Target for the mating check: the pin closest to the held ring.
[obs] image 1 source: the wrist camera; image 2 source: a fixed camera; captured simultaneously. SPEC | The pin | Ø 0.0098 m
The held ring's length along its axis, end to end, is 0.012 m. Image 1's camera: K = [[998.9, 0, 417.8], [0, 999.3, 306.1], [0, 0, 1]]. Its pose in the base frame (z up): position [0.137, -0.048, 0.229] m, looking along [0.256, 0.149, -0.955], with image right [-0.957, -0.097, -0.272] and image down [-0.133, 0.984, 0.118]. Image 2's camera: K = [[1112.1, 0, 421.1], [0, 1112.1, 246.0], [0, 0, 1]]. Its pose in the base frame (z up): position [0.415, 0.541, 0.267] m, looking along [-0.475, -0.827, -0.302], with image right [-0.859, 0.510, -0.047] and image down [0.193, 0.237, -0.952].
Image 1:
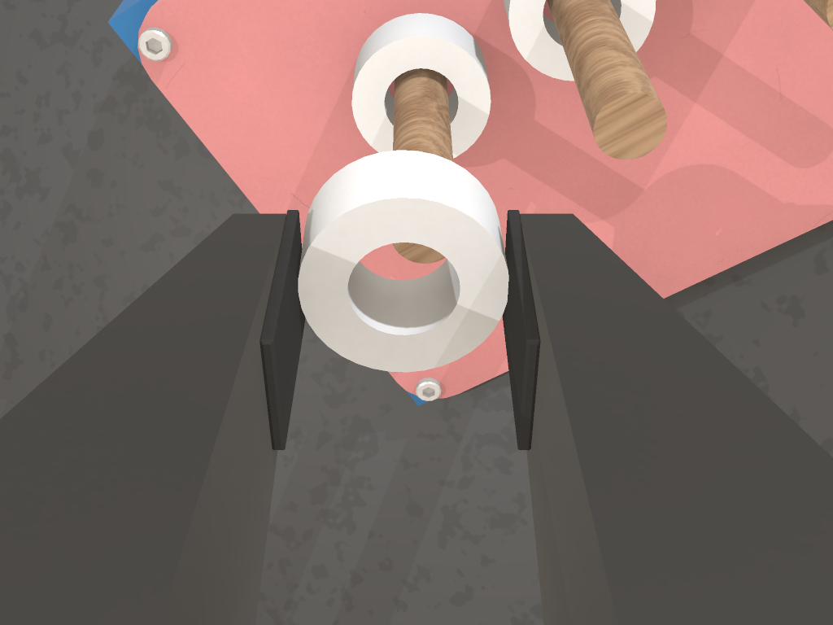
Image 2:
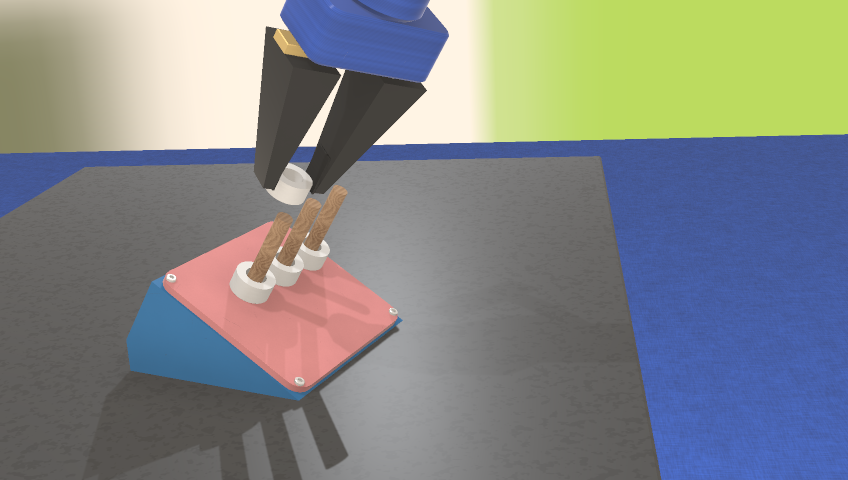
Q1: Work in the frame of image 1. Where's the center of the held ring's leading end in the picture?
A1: (402, 237)
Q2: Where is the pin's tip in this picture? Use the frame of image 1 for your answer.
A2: (424, 234)
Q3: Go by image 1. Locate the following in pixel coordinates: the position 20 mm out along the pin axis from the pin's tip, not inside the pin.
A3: (427, 317)
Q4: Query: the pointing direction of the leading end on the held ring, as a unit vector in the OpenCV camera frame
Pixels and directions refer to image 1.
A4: [-0.03, -0.58, 0.81]
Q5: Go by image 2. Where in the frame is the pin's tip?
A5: (285, 217)
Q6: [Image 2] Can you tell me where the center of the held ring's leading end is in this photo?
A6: (284, 191)
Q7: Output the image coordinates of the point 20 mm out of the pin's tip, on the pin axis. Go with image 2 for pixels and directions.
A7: (298, 190)
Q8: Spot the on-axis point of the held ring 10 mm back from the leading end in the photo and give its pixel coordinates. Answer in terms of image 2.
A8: (291, 178)
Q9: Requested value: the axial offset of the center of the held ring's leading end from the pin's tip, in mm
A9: 12.9 mm
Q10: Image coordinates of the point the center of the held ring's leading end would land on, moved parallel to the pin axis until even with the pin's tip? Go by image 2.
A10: (275, 208)
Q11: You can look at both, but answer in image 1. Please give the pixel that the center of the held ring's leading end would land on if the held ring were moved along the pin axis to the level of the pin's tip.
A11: (403, 188)
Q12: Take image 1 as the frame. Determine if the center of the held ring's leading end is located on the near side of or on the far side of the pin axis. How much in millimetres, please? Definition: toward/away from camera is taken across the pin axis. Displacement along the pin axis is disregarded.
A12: Near side, 7.5 mm
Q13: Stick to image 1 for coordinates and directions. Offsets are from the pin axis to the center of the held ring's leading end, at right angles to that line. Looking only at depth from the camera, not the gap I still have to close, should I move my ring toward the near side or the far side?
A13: Toward the far side.
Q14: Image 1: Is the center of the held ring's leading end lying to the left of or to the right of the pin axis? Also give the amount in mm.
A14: Left, 3.0 mm
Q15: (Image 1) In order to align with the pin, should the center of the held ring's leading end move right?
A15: Yes
